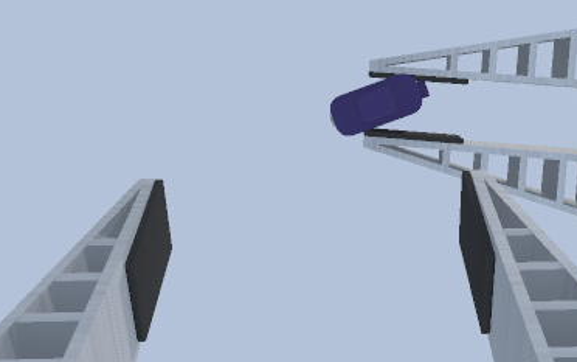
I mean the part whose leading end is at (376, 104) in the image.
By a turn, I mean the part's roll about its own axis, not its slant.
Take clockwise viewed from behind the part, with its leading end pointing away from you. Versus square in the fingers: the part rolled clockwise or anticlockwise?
Clockwise
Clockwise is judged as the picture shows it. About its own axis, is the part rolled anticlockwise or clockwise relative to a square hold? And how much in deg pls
Anticlockwise, 24.3°
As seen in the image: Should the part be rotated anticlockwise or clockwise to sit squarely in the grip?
Clockwise
